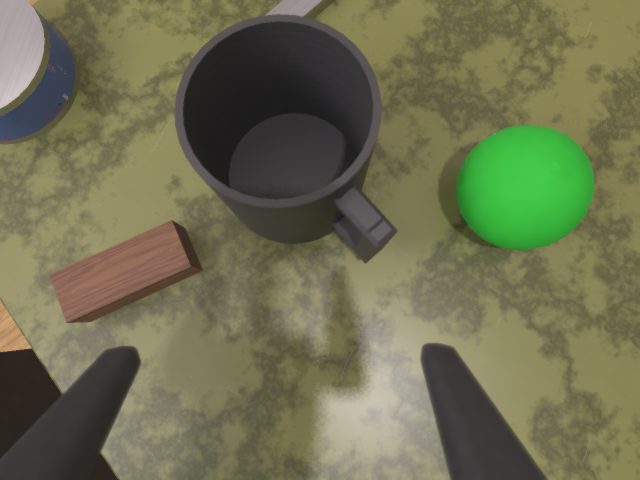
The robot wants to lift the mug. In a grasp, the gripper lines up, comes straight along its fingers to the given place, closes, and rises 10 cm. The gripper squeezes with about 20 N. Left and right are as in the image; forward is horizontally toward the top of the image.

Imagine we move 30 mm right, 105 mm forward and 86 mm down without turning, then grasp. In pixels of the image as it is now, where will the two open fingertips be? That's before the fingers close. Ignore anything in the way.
[304, 99] and [436, 96]

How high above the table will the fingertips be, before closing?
72 mm

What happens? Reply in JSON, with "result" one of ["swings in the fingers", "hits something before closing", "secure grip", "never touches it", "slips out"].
{"result": "secure grip"}

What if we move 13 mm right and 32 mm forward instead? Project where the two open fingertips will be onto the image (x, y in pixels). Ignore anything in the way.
[208, 209] and [475, 206]

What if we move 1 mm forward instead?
[139, 353] and [421, 350]

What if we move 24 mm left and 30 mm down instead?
[99, 345] and [311, 343]

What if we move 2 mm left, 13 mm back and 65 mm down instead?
[211, 374] and [377, 373]

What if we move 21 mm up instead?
[82, 368] and [450, 365]
